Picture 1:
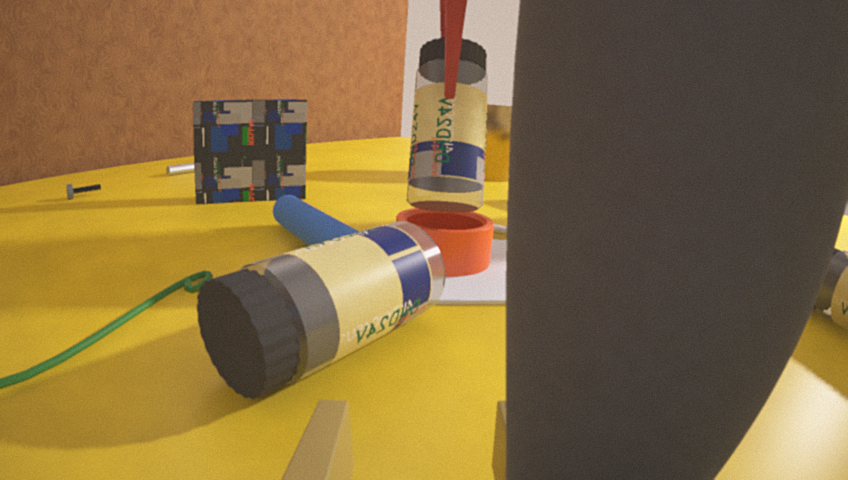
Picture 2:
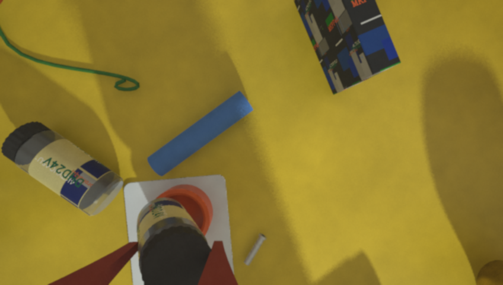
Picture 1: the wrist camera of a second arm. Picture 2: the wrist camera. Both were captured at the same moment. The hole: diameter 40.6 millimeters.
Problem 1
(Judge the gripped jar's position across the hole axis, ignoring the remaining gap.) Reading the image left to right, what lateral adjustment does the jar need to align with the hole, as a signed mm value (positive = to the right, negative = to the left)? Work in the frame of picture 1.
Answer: +0.8 mm
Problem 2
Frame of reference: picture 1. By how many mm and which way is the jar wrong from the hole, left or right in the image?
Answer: 0.8 mm left
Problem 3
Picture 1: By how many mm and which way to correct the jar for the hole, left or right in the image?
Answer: 0.8 mm right
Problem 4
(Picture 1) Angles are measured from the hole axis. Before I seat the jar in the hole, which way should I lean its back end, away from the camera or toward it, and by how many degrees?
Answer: Toward the camera, by 22 degrees.
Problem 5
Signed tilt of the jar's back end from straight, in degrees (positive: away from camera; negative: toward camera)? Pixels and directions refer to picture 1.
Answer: +22°
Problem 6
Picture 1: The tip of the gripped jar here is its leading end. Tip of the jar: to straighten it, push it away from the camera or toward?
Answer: Away
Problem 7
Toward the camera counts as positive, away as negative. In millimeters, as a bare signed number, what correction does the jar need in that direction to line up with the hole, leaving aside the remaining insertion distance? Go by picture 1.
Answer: -10.8
